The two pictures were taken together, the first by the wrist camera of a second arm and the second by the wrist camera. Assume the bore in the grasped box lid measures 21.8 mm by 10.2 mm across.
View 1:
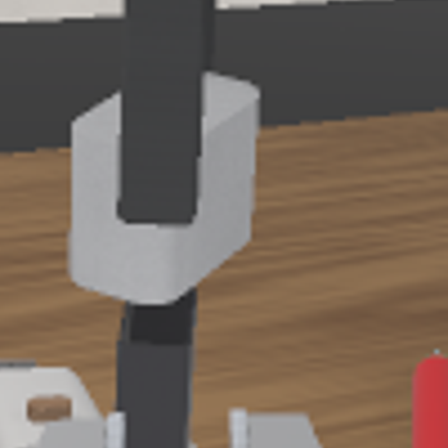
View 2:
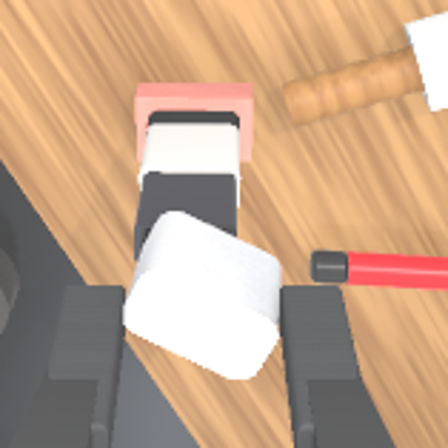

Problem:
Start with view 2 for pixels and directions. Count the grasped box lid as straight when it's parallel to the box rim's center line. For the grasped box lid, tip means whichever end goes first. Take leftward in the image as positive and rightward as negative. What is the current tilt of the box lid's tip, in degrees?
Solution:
-5°
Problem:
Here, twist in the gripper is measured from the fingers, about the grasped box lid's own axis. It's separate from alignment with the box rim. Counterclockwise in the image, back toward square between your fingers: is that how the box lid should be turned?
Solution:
Yes
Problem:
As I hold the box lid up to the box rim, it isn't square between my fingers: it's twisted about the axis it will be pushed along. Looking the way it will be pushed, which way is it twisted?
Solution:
Clockwise
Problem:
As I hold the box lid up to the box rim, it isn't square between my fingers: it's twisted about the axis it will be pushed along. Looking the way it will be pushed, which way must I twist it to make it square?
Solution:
Counterclockwise
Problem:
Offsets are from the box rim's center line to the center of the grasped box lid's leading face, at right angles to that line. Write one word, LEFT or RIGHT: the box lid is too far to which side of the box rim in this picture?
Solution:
RIGHT
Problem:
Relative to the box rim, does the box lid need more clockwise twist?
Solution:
No.
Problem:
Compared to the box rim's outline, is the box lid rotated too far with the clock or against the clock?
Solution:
with
